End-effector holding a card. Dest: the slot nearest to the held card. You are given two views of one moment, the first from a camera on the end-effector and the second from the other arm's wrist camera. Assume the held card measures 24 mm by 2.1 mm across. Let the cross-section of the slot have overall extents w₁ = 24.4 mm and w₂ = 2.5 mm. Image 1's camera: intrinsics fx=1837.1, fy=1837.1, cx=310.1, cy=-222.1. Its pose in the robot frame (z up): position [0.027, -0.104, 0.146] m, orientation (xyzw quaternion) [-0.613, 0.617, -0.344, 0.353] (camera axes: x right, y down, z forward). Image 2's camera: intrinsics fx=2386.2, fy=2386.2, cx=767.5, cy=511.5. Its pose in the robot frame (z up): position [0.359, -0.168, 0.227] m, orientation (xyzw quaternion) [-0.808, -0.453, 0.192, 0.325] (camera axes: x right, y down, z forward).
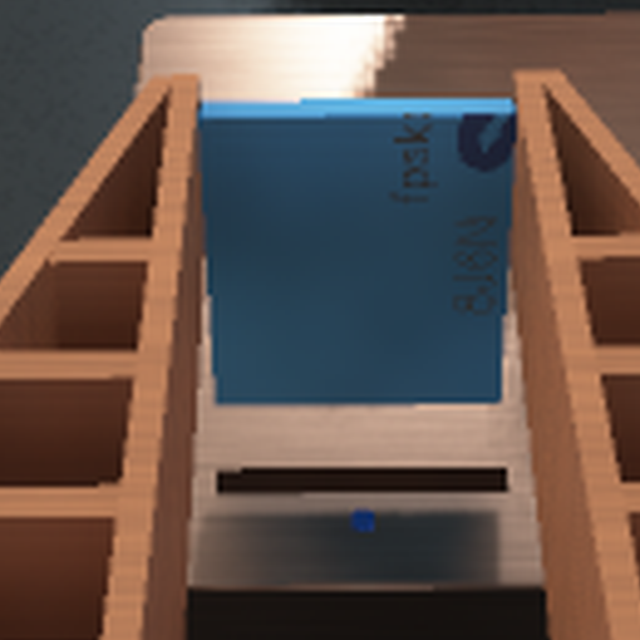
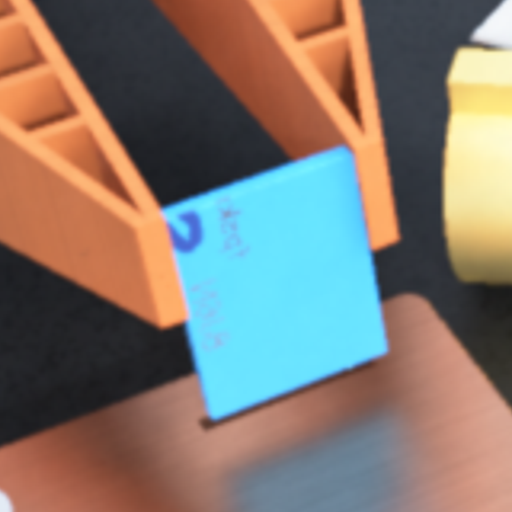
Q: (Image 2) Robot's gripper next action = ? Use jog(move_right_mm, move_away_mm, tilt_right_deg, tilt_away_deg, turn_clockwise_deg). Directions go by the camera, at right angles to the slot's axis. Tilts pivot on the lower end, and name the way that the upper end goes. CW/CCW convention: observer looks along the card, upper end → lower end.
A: jog(-1.4, 4.2, 0, 0, 0)
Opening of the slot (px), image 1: [362, 480]
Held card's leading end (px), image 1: [357, 396]
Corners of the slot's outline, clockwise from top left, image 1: [217, 469], [506, 466], [509, 491], [215, 494]
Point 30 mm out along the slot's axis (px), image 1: [362, 217]
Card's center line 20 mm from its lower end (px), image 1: [357, 223]
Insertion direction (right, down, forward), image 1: [0.01, 0.86, 0.51]
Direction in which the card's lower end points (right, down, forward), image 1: [0.01, 0.86, 0.51]
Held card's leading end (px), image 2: [298, 381]
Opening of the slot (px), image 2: [288, 391]
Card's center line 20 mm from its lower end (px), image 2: [272, 260]
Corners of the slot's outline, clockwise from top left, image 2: [197, 420], [370, 353], [378, 363], [204, 431]
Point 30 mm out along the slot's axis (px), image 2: [249, 210]
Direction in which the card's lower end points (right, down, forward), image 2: [0.02, 0.70, 0.72]
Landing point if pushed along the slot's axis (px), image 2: [304, 410]
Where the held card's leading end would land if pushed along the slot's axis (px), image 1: [357, 437]
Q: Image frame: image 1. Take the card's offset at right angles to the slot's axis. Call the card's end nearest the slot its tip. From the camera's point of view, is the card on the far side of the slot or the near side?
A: The far side
